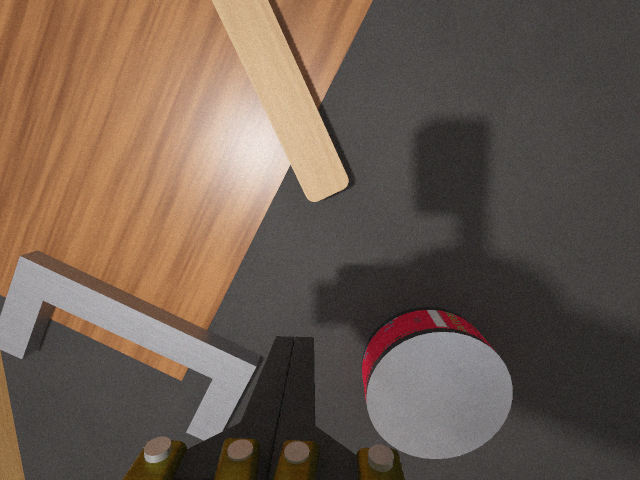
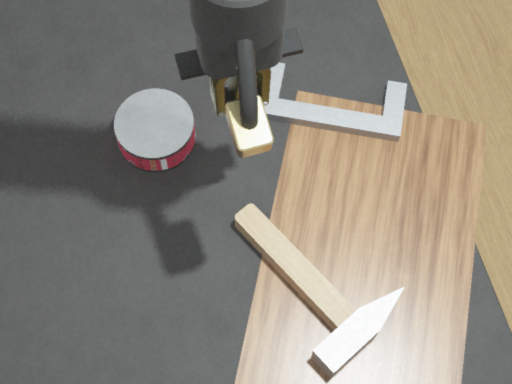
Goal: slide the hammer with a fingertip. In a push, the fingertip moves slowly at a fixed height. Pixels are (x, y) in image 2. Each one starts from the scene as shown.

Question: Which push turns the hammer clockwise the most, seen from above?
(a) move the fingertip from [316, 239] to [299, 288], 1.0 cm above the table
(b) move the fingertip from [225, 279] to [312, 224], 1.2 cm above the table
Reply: (b)

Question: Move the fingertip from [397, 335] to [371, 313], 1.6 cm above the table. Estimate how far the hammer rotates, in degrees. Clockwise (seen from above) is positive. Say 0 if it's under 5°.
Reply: -25

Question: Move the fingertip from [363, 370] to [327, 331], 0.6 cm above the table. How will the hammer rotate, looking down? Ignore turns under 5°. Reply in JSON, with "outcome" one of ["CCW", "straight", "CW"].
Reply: {"outcome": "CW"}

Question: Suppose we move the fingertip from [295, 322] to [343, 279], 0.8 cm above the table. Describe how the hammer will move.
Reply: It slides, and turns clockwise by about 45° (seen from above).

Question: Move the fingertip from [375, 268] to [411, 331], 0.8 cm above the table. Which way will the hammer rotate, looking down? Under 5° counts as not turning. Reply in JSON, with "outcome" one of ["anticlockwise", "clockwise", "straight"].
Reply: {"outcome": "clockwise"}

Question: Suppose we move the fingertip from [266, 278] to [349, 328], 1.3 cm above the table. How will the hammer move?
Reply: It slides, and turns clockwise by about 20° (seen from above).

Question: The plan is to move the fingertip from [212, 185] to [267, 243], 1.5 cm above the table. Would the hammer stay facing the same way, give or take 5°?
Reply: Yes.
